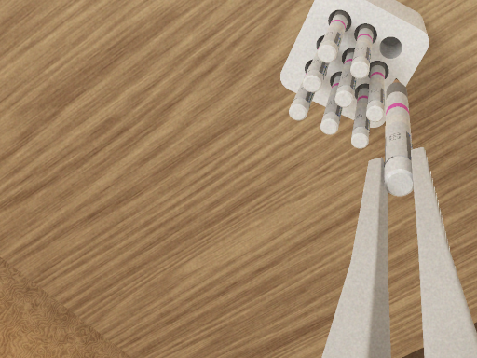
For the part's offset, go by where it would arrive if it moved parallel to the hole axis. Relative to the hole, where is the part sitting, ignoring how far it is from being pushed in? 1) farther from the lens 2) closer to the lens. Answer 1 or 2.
2

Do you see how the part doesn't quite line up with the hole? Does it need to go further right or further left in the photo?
It needs to go further left.

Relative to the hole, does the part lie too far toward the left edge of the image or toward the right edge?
It lies too far toward the right edge.

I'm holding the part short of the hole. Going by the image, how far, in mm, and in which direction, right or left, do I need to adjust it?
3 mm, left

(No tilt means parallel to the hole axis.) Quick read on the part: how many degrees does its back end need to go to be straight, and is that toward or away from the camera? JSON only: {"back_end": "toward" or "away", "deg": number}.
{"back_end": "away", "deg": 2}

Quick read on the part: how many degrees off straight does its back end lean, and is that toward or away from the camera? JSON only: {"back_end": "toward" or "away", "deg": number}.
{"back_end": "toward", "deg": 2}

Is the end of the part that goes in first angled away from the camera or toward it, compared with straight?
away
